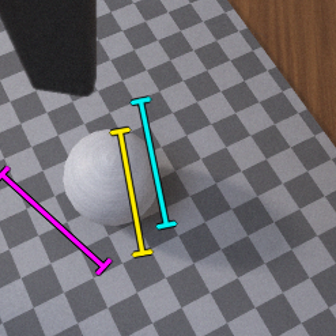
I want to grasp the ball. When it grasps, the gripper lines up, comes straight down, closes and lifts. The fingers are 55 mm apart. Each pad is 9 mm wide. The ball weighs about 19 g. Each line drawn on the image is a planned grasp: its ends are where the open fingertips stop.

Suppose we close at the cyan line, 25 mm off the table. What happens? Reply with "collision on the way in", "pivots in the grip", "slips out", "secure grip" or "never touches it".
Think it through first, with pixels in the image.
Open fingertips: [140, 100] and [166, 225]
Way in: clear.
The fingers overlap it by 9 mm from their tips.
They meet a corner or a slope.
That's too steep for friction to hold.
Answer: slips out
